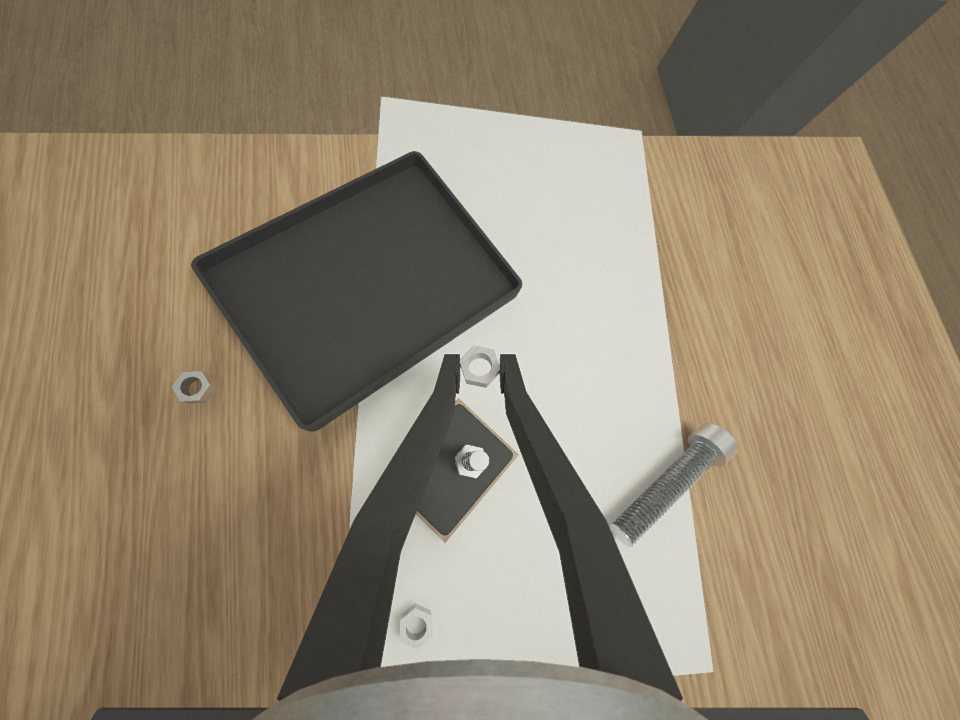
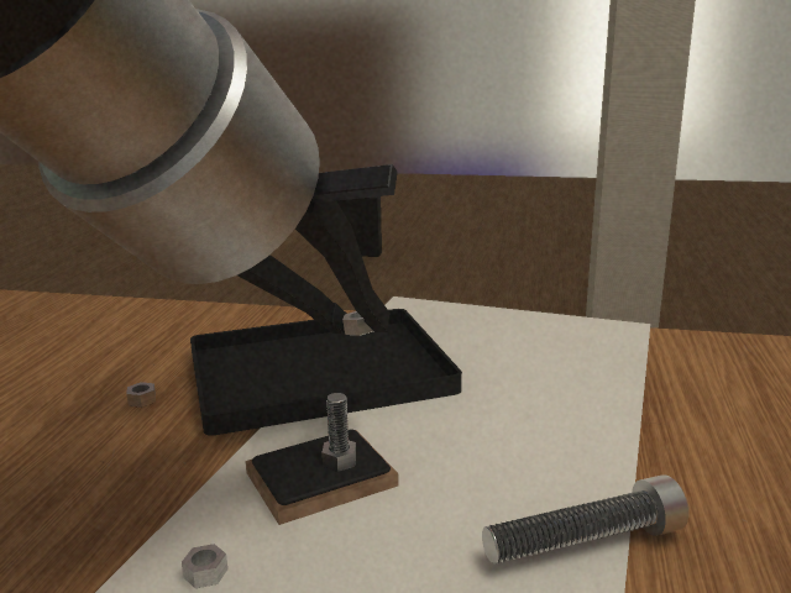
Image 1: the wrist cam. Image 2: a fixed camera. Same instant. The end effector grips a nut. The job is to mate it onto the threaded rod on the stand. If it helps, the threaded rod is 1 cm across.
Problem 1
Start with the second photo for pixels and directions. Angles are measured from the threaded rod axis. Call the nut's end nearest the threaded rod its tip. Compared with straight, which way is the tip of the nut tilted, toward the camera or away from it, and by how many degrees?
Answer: Toward the camera, 6°
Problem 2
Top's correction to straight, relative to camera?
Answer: 6° toward the camera.
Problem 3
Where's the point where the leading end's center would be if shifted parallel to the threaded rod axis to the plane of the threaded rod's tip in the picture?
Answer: x=362, y=362
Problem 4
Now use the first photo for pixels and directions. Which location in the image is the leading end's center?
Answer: x=479, y=369
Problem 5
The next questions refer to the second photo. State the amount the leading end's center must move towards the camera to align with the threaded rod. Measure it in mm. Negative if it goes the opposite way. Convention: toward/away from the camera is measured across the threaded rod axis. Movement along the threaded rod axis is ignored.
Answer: 37.8
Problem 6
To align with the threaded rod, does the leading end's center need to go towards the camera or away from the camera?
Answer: towards
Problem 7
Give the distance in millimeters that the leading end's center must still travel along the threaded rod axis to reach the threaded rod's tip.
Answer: 18.8 mm
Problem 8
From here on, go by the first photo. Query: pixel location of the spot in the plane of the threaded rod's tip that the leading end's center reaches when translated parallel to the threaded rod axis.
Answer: x=474, y=378
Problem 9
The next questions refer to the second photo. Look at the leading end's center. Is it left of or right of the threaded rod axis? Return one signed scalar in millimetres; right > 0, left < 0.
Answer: 13.9
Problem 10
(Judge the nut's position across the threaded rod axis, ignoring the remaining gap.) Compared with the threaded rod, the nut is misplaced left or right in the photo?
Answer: Right
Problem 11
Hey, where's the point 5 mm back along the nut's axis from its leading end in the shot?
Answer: x=359, y=321
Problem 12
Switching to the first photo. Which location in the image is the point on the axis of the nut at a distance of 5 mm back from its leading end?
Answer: x=479, y=366
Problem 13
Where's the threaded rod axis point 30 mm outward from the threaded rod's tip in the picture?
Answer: x=490, y=459
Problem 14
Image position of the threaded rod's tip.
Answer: x=479, y=460
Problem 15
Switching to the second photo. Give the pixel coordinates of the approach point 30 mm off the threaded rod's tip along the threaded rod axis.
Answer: x=333, y=340
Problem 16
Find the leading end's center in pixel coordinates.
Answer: x=361, y=330
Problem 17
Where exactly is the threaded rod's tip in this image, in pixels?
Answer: x=336, y=397
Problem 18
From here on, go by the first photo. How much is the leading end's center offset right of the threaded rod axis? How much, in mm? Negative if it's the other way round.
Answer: -2.7
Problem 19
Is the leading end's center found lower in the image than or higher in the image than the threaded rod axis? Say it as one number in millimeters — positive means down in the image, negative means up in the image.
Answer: -40.2
